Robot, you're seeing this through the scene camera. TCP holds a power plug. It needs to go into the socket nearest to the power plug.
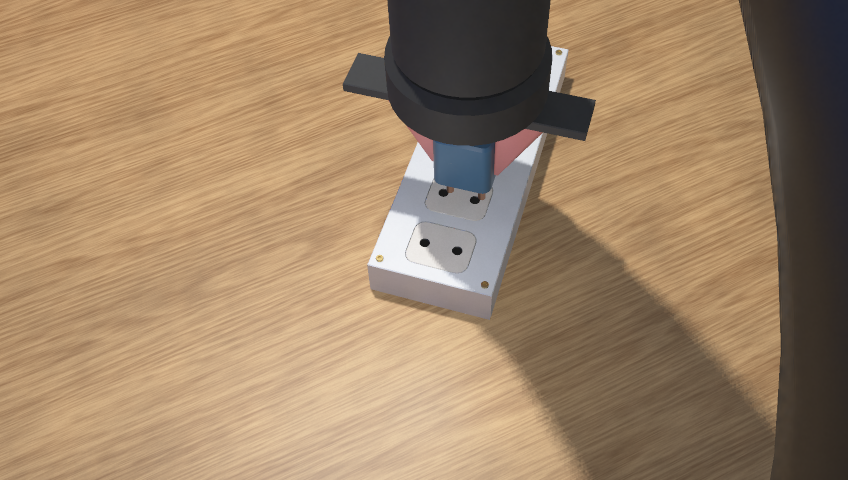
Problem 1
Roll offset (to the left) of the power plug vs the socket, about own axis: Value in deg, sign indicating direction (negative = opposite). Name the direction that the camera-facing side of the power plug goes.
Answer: 0

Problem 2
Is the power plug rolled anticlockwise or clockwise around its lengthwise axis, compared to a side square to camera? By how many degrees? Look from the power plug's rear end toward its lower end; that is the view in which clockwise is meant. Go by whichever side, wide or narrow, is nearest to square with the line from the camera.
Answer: clockwise, 15 deg

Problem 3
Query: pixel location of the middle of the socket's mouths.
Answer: [459, 196]

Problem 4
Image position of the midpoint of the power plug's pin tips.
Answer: [466, 194]

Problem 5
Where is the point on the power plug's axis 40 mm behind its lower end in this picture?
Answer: [466, 149]

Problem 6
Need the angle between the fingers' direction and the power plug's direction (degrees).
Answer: 0 deg

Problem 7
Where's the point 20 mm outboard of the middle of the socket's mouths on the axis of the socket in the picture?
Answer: [459, 174]

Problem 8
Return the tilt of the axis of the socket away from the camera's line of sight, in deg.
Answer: 37 deg

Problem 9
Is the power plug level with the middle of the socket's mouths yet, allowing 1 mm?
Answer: yes

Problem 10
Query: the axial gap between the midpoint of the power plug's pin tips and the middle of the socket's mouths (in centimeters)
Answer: 0.03 cm

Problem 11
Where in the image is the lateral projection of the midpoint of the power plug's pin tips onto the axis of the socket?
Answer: [459, 196]

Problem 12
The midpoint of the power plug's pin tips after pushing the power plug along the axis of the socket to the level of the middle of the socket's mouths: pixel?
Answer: [466, 194]
